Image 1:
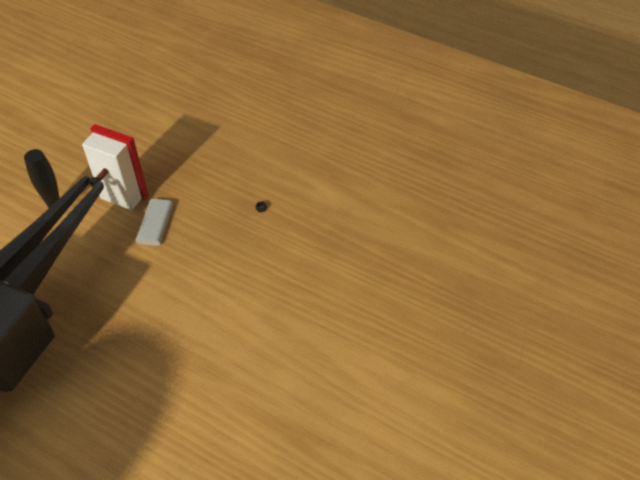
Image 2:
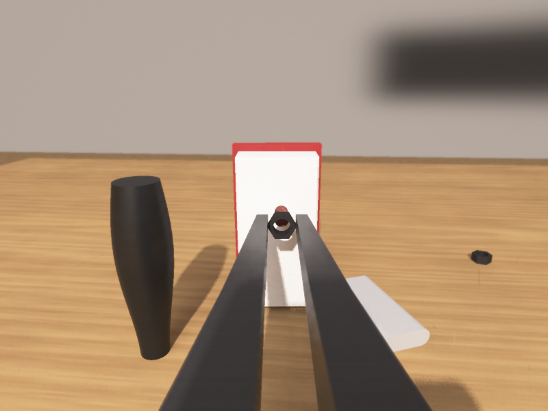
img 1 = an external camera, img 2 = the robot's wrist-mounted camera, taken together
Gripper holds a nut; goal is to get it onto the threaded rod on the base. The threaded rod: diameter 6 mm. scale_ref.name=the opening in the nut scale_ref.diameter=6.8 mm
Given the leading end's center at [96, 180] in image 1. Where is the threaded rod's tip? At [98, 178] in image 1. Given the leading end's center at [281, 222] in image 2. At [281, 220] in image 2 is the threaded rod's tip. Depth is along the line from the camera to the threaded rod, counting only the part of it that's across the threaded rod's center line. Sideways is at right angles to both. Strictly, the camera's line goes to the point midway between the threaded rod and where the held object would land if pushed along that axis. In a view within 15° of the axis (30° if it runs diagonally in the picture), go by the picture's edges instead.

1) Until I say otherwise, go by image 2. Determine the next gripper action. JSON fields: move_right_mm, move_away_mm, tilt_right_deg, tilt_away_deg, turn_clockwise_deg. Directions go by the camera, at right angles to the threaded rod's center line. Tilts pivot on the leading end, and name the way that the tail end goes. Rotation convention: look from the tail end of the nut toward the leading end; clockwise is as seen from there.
{"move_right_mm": 0.0, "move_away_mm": 0.0, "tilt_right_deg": 0, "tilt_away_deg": 0, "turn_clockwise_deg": 0}

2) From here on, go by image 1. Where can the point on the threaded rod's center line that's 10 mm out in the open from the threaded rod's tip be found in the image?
[92, 186]

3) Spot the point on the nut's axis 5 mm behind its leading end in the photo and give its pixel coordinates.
[93, 184]

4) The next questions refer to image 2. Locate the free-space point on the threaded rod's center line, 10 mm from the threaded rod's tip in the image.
[282, 229]

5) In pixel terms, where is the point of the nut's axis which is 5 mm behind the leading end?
[282, 227]

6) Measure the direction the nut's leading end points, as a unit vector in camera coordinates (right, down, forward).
[0.00, -0.30, 0.95]

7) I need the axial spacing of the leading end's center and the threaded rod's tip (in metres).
0.0028 m

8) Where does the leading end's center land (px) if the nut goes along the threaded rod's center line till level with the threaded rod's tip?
[281, 220]

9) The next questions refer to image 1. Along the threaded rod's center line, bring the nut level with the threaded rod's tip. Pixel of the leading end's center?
[98, 178]
